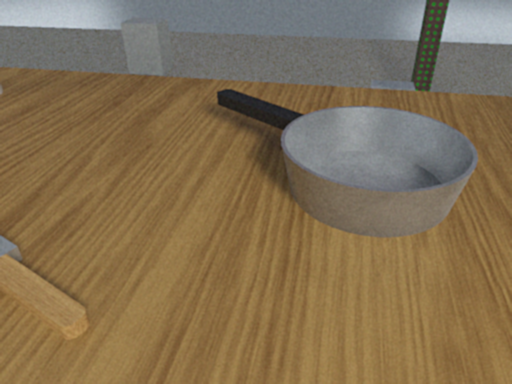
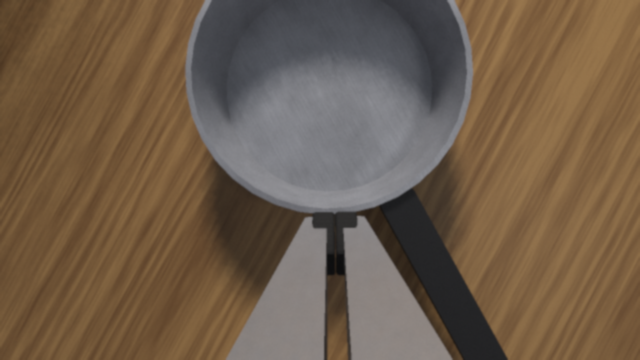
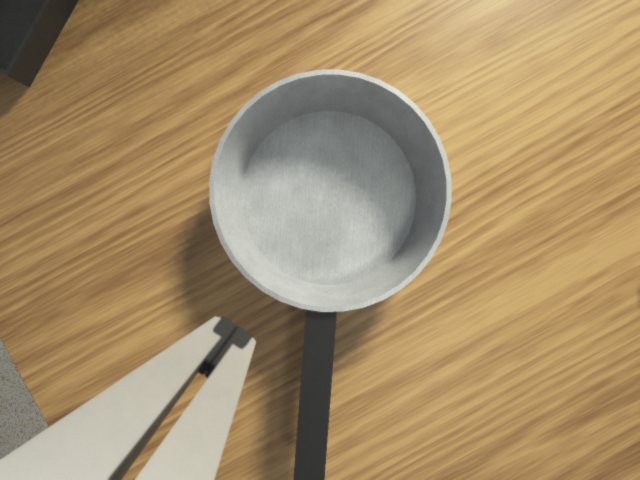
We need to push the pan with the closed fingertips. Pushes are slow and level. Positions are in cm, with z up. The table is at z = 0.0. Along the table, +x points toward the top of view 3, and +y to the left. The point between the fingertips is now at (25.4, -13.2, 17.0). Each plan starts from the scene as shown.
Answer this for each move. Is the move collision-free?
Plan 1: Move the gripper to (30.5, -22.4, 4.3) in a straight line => Yes
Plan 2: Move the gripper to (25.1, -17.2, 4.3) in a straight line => No
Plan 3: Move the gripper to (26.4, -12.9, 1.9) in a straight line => No
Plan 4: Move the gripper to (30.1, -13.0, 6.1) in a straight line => Yes
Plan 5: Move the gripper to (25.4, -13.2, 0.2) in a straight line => No
